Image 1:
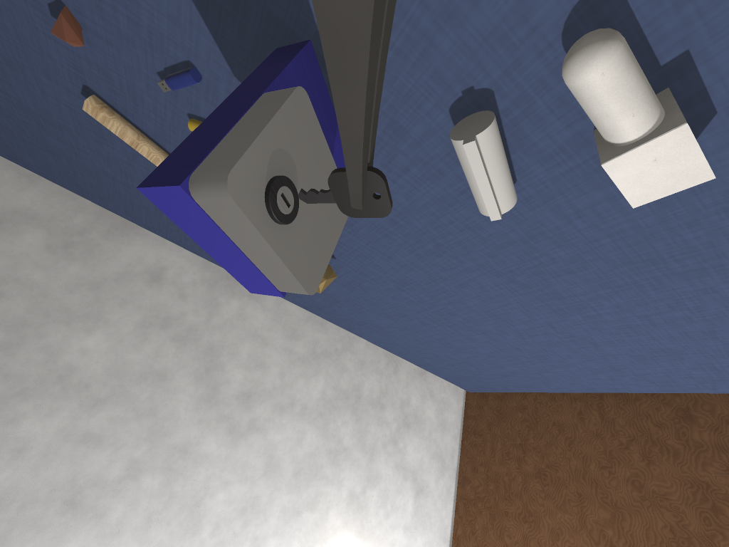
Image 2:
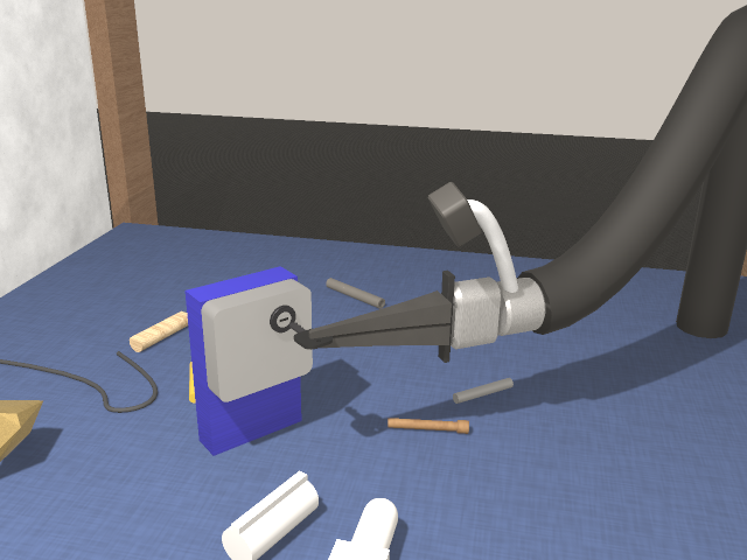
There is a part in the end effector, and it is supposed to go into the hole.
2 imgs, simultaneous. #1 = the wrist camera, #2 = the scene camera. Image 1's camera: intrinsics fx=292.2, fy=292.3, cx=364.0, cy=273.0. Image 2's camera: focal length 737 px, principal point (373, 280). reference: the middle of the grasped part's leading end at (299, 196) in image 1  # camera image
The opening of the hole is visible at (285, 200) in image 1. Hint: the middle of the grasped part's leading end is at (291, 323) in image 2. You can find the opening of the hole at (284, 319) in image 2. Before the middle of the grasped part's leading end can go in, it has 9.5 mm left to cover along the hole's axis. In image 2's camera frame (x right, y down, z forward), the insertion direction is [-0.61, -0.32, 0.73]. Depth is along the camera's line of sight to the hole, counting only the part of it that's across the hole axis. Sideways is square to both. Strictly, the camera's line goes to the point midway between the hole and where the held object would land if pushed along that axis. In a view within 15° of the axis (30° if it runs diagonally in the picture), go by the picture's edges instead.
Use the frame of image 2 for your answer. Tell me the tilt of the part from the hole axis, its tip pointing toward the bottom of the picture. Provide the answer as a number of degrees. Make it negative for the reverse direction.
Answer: 0
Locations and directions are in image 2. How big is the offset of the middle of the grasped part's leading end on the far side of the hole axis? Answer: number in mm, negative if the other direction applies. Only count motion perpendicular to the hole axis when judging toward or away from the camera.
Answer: 2
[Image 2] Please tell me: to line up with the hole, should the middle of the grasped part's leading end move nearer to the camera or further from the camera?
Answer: nearer
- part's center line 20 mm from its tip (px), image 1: (333, 195)
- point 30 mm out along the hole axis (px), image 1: (335, 199)
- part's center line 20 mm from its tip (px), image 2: (304, 332)
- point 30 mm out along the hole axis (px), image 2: (302, 332)
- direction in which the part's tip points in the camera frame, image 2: [-0.61, -0.32, 0.73]
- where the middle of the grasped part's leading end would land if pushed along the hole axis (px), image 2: (286, 319)
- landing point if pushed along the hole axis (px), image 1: (284, 196)
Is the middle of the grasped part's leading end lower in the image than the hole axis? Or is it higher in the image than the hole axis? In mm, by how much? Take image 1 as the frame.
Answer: 2 mm higher
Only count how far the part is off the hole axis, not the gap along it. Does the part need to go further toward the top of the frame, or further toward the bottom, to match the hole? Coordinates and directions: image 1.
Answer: Further toward the bottom
